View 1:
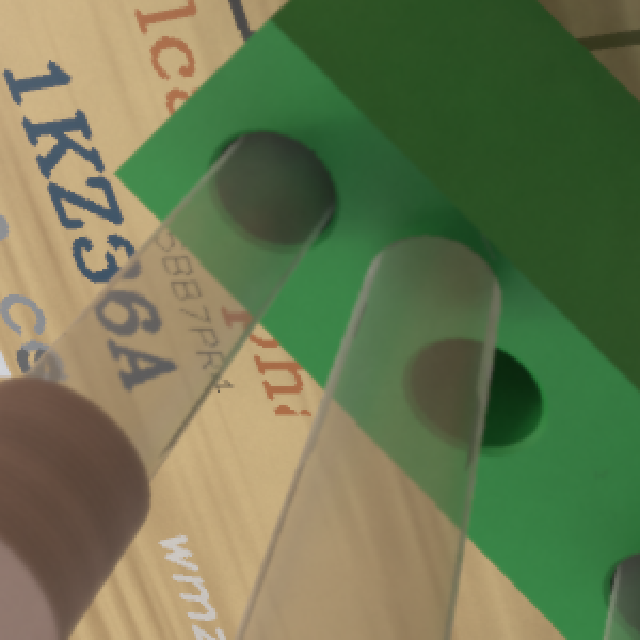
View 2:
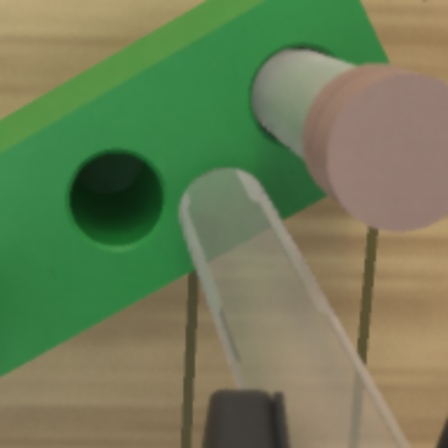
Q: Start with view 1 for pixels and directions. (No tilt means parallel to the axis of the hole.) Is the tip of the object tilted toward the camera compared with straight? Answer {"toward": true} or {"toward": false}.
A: {"toward": false}
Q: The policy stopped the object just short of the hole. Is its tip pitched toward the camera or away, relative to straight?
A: Its tip is pitched away from the camera.
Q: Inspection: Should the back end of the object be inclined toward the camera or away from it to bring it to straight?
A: The back end should be inclined 6° away from the camera.
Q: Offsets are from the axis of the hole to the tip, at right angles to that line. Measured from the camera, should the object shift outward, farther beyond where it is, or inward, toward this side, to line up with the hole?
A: Outward
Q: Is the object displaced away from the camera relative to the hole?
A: No
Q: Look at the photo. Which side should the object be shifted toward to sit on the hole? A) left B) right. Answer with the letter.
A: B
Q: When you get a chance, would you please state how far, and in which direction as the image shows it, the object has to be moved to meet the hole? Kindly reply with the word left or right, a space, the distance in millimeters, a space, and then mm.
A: right 7.2 mm
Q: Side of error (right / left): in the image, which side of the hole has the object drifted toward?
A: Left
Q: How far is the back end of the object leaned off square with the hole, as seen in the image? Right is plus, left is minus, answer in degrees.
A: 6°
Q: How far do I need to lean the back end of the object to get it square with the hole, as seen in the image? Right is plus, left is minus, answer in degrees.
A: -6°
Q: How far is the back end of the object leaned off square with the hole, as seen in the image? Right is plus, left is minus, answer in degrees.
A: 6°
